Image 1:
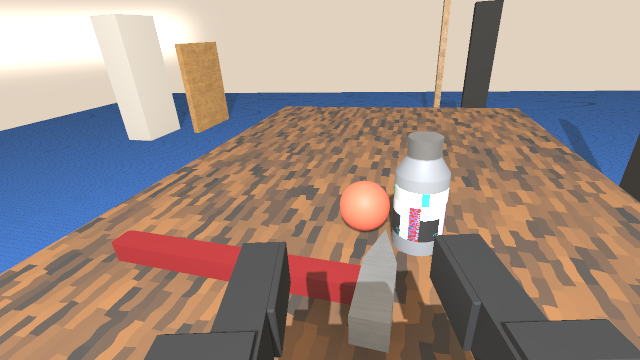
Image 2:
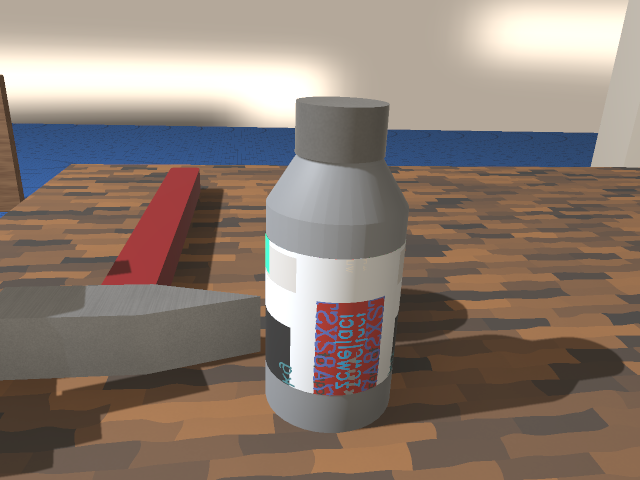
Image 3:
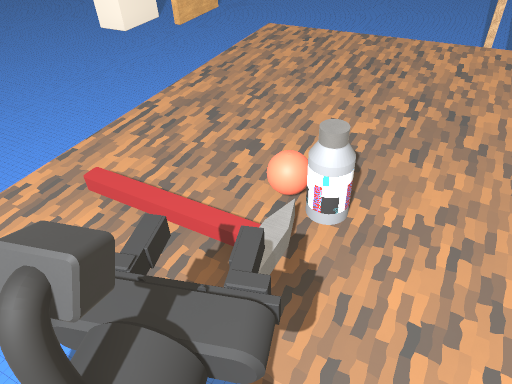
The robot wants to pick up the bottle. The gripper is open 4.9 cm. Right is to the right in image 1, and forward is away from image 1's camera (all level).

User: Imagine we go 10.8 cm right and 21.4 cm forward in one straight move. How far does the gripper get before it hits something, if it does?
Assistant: About 18.6 cm
